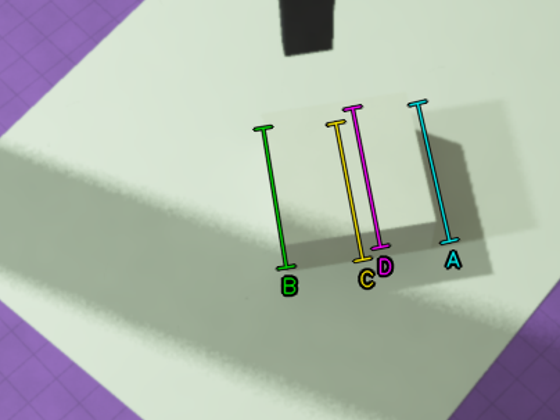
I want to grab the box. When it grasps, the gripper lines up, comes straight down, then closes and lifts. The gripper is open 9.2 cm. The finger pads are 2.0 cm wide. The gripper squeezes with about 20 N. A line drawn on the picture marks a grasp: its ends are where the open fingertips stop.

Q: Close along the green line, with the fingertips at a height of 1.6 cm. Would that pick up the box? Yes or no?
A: Yes
